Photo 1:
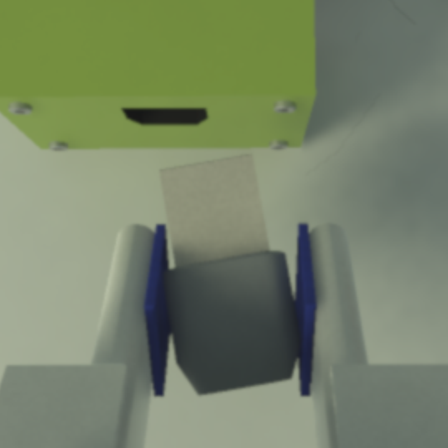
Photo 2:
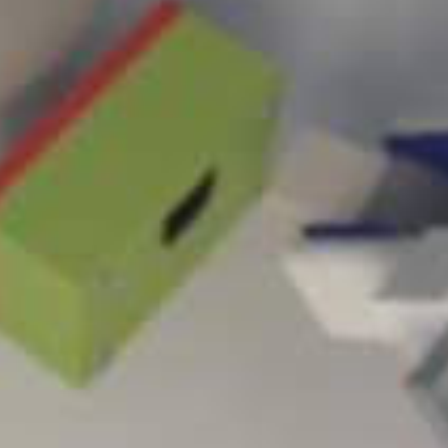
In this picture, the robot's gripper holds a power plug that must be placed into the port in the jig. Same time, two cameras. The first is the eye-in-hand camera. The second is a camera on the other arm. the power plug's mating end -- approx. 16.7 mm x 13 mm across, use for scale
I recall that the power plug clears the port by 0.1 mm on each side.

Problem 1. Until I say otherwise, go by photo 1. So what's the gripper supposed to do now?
Tilt the power plug's rear end 10° left, pivoting on its tip. Move the power plug 7.9 mm left and 15.1 mm away from the camera. Then slide it straight in.
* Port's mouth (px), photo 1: (166, 116)
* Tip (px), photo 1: (207, 169)
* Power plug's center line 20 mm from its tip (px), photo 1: (226, 276)
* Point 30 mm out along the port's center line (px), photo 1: (165, 262)
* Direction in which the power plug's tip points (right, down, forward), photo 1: [-0.17, -0.98, 0.14]
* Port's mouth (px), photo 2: (188, 210)
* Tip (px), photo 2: (280, 176)
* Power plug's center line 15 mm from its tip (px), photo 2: (353, 208)
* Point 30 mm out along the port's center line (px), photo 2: (313, 294)
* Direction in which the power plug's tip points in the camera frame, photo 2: [-0.87, -0.43, 0.24]
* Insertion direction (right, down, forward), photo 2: [-0.78, -0.55, 0.30]
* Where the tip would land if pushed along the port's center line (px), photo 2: (221, 137)
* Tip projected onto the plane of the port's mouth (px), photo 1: (207, 95)
